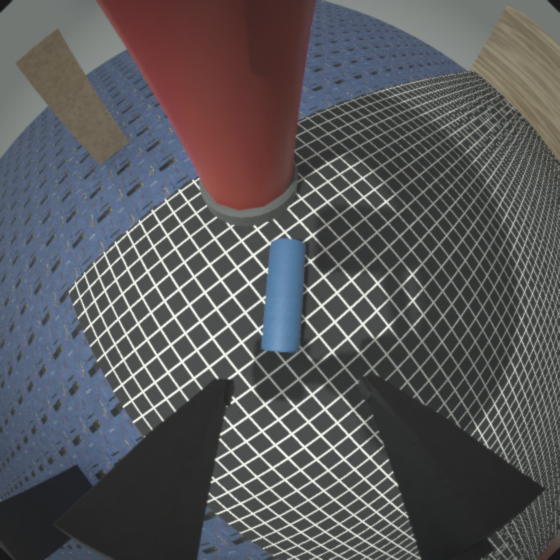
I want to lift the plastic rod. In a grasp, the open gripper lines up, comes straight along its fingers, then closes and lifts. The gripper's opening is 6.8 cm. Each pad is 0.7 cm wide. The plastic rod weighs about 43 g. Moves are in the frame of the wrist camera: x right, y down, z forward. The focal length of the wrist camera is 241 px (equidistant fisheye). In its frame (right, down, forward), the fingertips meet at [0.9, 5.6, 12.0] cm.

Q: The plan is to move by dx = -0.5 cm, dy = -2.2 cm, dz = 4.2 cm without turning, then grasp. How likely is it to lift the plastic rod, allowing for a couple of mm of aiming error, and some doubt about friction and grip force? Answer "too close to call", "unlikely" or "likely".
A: unlikely

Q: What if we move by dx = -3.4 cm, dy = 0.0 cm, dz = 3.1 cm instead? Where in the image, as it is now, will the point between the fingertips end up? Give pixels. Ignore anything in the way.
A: [242, 364]

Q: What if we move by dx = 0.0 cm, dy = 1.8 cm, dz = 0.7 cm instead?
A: [296, 406]

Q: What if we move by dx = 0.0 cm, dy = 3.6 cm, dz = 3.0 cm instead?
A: [293, 412]

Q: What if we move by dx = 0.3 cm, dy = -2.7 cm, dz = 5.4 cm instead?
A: [296, 319]

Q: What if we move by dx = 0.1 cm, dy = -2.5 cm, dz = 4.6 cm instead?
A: [294, 324]

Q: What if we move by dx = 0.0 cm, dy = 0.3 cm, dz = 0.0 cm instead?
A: [297, 389]

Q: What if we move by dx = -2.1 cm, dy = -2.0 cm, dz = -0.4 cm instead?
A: [256, 351]

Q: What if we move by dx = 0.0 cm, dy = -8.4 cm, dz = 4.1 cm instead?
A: [293, 238]
